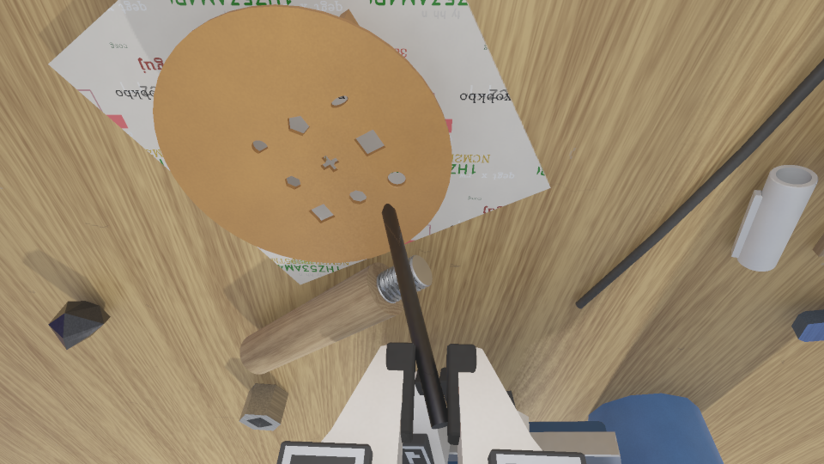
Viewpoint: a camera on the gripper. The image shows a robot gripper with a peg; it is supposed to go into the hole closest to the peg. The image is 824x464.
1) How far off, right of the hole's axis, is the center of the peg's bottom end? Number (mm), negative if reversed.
-2.0

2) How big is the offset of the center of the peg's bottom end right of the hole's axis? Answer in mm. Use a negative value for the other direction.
-2.0

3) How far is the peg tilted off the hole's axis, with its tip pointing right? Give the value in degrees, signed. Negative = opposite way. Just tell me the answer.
-15.7

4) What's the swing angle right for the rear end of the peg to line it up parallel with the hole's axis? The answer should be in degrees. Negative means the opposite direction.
-15.7

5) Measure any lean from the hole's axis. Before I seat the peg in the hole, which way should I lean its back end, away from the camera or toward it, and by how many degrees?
Toward the camera, by 6.3 degrees.

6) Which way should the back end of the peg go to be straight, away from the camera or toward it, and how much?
Toward the camera, 6.3 degrees.

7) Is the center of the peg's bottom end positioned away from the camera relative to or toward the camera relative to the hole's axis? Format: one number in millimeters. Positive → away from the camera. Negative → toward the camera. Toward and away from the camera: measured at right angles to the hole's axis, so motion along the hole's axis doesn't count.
3.1
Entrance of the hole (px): (396, 179)
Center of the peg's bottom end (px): (387, 205)
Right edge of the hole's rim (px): (405, 180)
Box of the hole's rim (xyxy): [387, 172, 405, 187]
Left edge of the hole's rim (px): (387, 178)
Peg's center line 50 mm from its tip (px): (423, 352)
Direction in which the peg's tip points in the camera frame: [-0.21, -0.77, 0.61]
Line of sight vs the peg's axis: 48.3°

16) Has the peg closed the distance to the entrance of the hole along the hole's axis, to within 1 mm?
No
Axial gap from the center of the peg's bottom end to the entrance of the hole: 10.2 mm
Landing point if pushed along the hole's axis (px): (389, 186)
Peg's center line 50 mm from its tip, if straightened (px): (369, 342)
